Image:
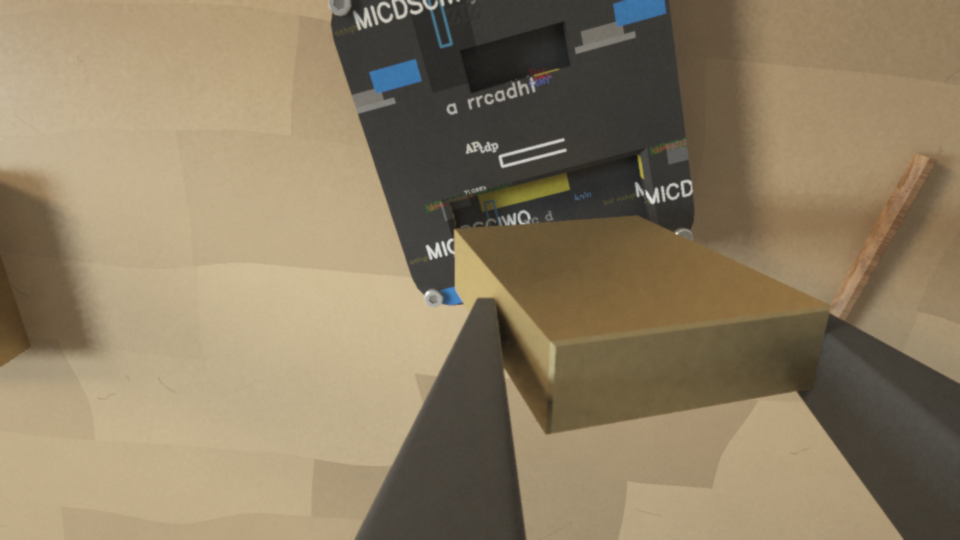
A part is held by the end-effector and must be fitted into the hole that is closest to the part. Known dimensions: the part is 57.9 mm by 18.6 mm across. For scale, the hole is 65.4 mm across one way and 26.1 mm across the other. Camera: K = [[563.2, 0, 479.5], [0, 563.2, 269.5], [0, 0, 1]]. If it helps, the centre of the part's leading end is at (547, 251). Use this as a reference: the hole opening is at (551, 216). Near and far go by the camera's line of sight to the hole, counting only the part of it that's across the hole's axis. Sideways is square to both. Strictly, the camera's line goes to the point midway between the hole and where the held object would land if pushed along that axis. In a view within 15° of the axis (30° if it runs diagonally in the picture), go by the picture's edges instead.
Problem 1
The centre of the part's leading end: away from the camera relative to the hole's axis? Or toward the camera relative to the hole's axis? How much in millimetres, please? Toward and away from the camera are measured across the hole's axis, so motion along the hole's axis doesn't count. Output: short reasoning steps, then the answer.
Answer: Leading end at (547, 251), hole at (551, 216)
Gap along the axis ≈ 23.8 mm
Pushed straight in, it lands at (539, 227)
Its miss has a component of 5.3 px away from the camera
Scale that way ≈ 2.79 px/mm
Offset = 5.3 / 2.79 = 1.9 mm
Answer: Away, 1.9 mm

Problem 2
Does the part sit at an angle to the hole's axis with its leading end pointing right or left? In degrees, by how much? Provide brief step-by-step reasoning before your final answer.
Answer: Leading end at (547, 251)
50 mm back along its center line: (631, 317)
If it were straight, that would be at (574, 327)
The difference has a component of 56.4 px right
At about 4.58 px/mm, that's 56.4 / 4.58 = 12.3 mm
Its tail end leans asin(12.3 / 50) = 14° that way, so its leading end points left
Answer: Left, 14°

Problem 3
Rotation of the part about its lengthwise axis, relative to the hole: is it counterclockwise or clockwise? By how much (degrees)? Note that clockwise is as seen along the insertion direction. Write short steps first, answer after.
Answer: Across its leading end, its midline runs from (546, 277) to (548, 223)
Matched to the hole, that would run from (553, 276) to (541, 225)
So it's rolled about 15° clockwise
Answer: Clockwise, 15°

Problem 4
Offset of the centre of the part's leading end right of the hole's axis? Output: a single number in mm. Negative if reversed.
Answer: -5.4
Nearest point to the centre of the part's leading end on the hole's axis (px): (561, 238)
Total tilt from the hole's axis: 15°
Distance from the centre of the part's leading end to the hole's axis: 5.7 mm
